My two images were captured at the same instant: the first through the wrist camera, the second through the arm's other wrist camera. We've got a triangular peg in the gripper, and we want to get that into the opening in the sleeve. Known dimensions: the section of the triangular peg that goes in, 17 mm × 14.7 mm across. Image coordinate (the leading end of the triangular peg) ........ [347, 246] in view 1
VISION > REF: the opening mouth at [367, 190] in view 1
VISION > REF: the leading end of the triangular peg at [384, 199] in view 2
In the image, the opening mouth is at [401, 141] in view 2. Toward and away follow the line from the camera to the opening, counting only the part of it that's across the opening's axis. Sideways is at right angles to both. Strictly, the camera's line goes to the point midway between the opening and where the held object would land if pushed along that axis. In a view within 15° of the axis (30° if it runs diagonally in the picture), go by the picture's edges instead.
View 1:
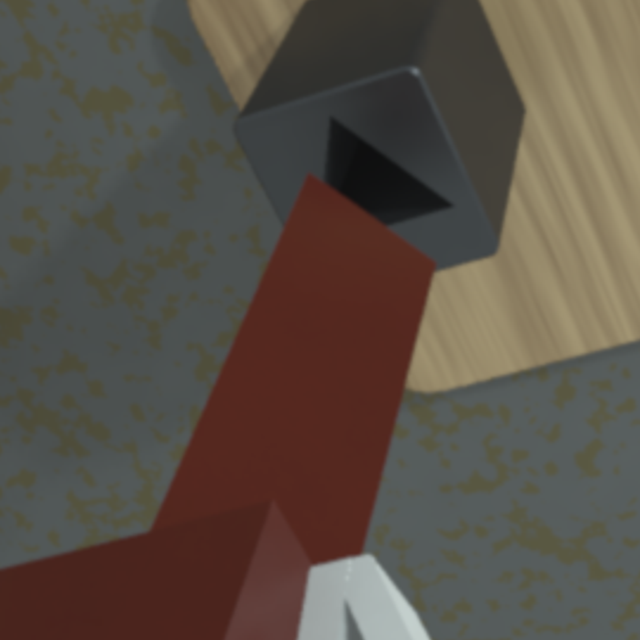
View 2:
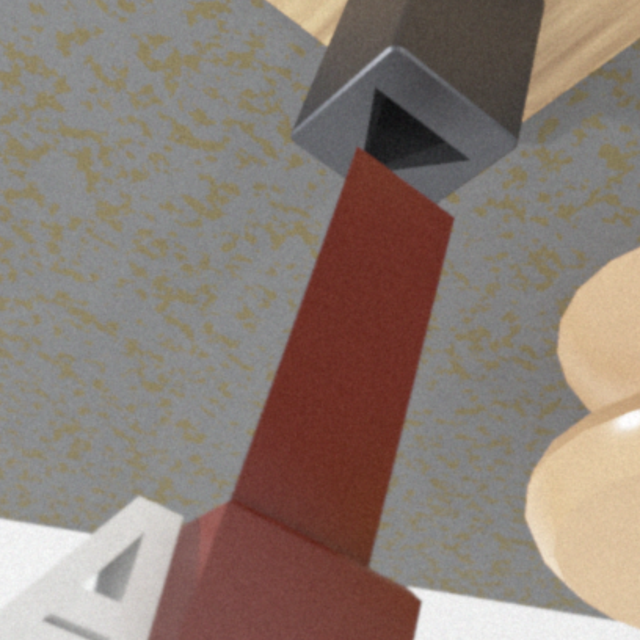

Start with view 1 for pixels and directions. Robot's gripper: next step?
It's lined up and straight, so push it straight in.
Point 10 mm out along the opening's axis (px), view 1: [350, 237]
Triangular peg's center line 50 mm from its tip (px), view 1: [219, 598]
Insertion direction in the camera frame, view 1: [0.06, -0.47, 0.88]
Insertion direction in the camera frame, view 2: [0.12, -0.71, 0.69]
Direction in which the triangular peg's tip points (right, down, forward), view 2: [0.12, -0.71, 0.69]
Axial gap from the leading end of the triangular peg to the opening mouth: 12 mm
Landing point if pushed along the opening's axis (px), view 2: [402, 141]
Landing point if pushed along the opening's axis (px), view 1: [367, 191]
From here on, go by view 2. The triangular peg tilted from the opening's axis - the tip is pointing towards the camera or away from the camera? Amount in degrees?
Away, 0.1°
